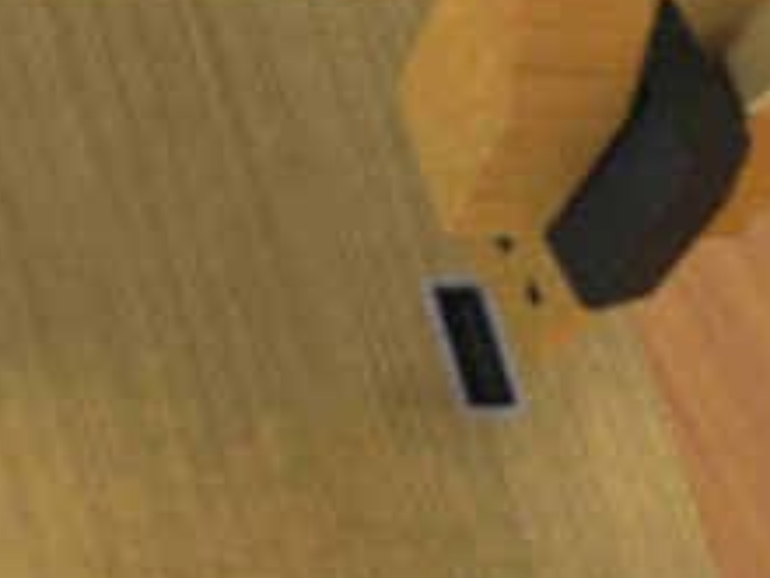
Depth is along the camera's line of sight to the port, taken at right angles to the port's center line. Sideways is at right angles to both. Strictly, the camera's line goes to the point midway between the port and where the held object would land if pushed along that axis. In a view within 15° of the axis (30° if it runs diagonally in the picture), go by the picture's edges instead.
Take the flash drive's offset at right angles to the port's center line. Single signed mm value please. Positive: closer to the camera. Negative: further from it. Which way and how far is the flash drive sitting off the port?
3.4

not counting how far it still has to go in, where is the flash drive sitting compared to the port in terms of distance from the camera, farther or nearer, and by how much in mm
nearer, 3.4 mm

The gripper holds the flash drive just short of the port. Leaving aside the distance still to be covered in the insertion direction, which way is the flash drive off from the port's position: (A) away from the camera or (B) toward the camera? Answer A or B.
B

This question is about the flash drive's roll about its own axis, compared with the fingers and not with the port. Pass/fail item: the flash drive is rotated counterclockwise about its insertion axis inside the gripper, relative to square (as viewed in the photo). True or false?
True

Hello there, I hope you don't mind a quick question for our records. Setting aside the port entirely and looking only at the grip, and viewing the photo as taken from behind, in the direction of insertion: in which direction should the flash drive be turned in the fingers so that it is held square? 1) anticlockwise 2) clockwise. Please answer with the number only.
2

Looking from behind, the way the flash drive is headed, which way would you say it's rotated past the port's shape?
Counterclockwise.

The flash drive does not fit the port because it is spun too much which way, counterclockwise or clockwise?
counterclockwise
